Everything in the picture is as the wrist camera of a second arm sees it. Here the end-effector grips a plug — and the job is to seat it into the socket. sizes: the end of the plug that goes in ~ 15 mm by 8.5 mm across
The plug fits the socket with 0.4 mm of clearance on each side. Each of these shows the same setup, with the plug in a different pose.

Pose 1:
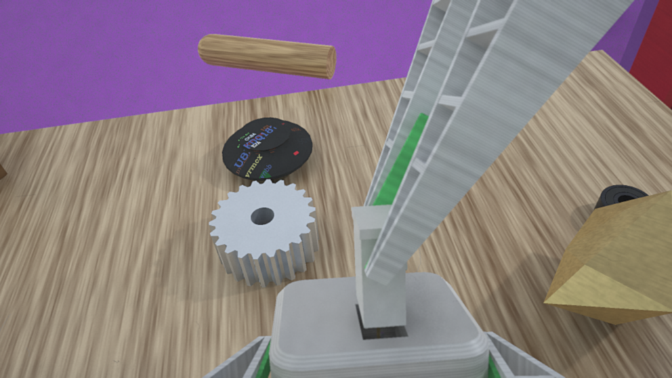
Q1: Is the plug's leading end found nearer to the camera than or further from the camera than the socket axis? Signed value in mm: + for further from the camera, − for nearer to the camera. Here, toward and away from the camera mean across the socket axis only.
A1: 0.0
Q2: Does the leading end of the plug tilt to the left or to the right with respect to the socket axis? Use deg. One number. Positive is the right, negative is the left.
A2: 0

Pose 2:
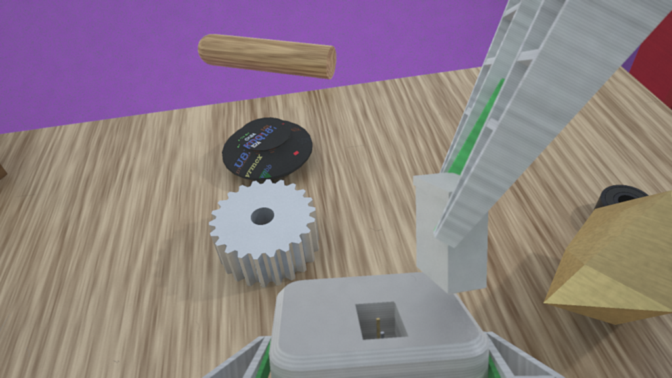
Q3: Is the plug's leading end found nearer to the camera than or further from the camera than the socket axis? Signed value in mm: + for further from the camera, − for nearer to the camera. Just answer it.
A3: 3.1
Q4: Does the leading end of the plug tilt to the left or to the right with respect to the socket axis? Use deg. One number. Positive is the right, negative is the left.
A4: 0

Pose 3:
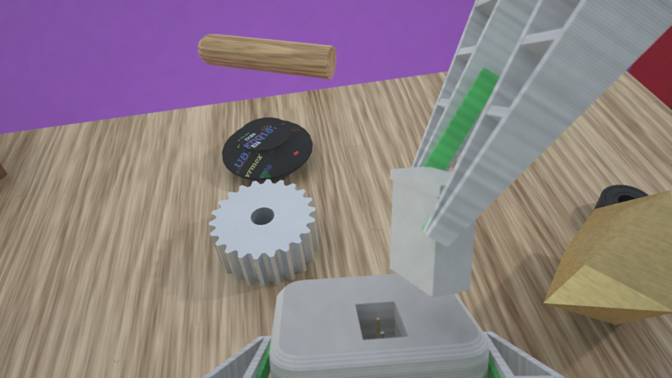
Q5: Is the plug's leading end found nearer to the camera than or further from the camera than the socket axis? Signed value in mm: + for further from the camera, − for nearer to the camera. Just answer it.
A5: -5.2
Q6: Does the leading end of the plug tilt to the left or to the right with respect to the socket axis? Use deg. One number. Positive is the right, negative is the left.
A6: -3

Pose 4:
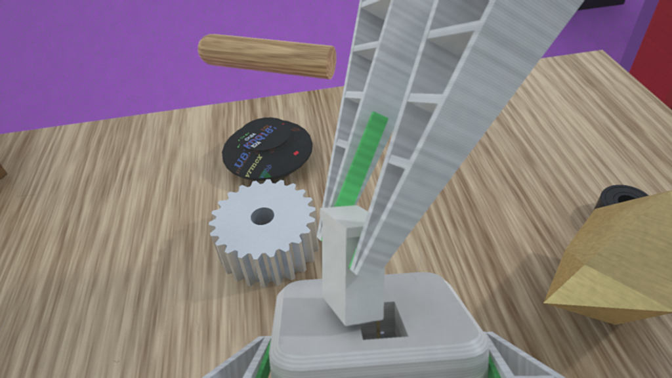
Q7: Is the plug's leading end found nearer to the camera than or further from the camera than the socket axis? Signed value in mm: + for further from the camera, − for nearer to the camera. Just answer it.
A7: 1.9
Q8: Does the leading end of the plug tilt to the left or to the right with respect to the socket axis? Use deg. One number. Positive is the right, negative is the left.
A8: -3

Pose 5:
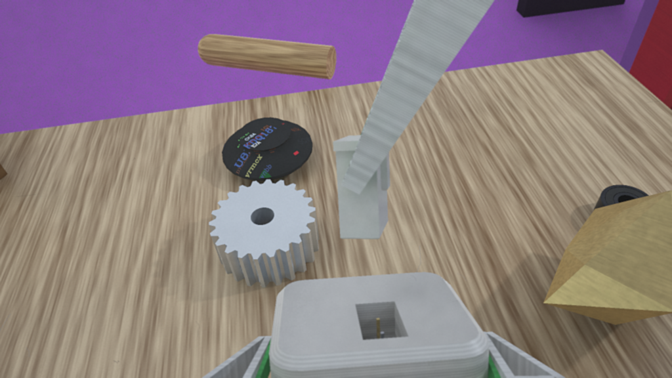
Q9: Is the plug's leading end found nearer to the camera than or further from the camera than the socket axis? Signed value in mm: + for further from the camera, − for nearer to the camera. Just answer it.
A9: 9.8
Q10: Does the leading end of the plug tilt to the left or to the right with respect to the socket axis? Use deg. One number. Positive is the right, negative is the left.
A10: 1

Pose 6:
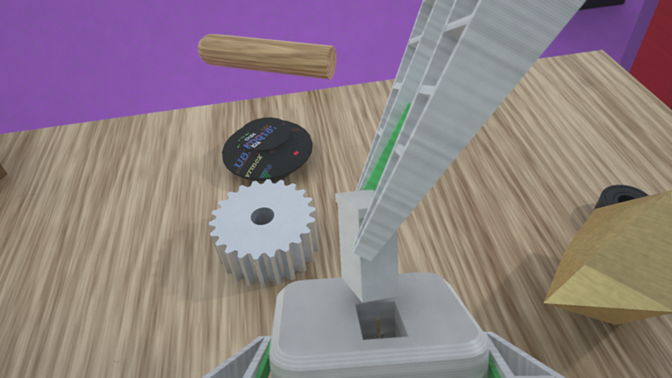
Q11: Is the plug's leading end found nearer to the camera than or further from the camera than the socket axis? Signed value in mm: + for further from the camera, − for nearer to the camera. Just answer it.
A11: 7.8
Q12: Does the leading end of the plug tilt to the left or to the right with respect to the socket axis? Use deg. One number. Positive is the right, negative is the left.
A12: 0

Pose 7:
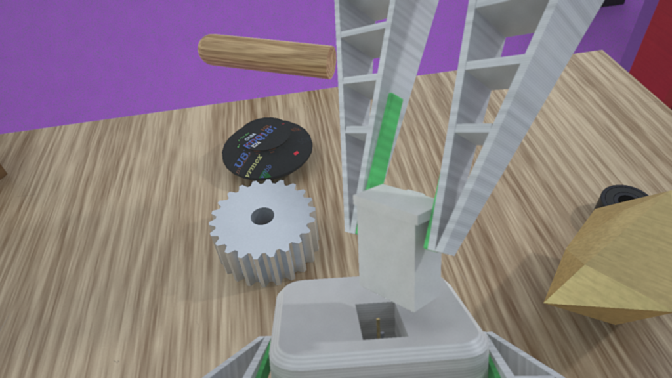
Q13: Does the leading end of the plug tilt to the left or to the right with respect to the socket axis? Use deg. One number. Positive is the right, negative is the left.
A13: -1

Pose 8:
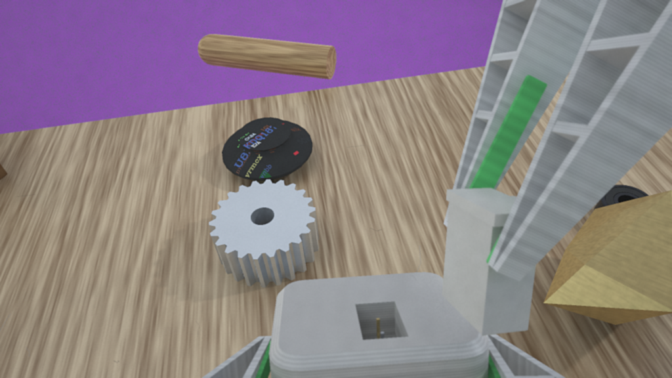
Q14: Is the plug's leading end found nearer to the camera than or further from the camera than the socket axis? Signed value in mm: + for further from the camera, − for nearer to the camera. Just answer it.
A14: -12.1
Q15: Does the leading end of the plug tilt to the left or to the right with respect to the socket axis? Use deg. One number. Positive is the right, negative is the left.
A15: -4
